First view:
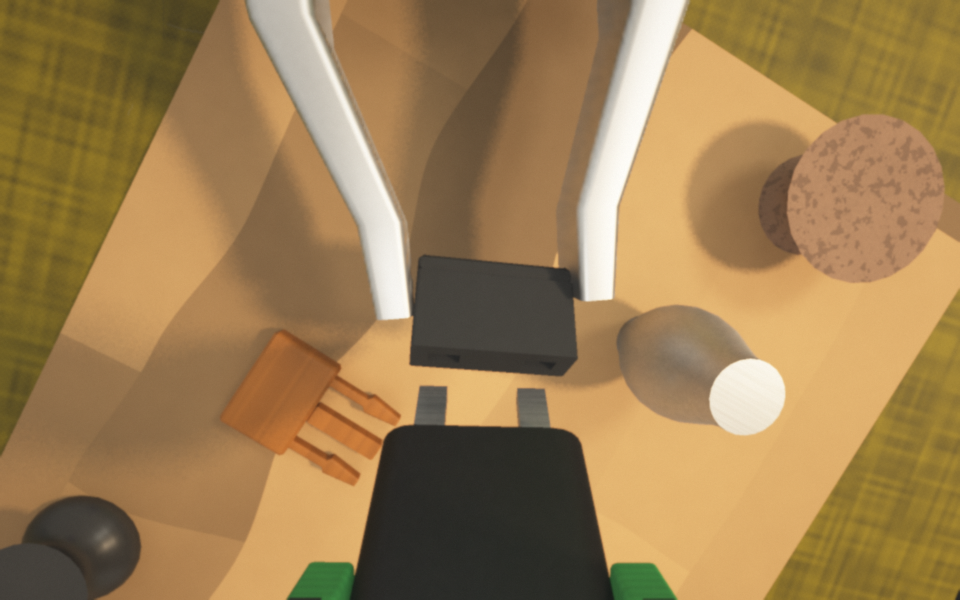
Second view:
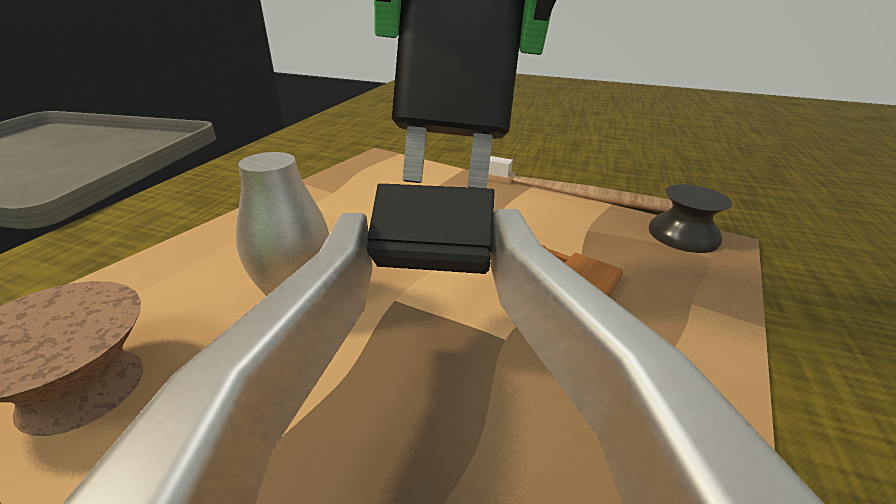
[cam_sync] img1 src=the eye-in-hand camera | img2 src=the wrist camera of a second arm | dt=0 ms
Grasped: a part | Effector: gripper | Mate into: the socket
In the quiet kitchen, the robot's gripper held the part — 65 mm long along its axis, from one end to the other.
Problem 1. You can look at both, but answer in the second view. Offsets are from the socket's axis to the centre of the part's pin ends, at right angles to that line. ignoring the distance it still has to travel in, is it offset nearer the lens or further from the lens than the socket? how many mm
further from the lens, 3.2 mm
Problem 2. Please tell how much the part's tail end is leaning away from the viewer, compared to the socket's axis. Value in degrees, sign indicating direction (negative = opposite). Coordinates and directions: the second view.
-30
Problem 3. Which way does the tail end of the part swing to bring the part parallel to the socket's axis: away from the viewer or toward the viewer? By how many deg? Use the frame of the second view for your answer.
30° away
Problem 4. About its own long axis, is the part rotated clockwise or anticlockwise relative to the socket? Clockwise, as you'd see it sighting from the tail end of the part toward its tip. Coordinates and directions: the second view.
Anticlockwise
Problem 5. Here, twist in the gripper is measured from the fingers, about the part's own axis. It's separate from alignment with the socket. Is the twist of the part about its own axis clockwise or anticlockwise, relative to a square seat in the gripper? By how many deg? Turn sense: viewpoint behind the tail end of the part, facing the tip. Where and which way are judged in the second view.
2° clockwise
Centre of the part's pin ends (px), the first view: [482, 392]
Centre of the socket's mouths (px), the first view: [491, 361]
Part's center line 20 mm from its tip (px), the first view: [481, 462]
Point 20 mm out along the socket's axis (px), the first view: [490, 451]
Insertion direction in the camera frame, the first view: [0.02, -0.88, 0.47]
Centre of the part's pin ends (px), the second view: [444, 185]
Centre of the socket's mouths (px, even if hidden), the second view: [436, 196]
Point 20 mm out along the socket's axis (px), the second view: [443, 145]
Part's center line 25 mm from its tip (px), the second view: [452, 109]
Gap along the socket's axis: 6.1 mm
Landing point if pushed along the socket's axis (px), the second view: [442, 201]
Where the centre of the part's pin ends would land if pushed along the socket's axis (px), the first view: [482, 366]
